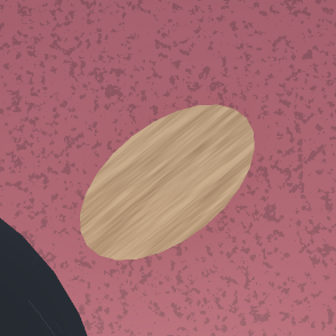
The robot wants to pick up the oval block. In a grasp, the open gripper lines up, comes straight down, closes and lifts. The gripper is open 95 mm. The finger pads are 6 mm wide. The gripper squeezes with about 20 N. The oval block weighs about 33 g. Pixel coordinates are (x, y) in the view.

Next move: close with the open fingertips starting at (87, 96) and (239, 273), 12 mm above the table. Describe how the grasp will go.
It's held firmly, and lifts cleanly.
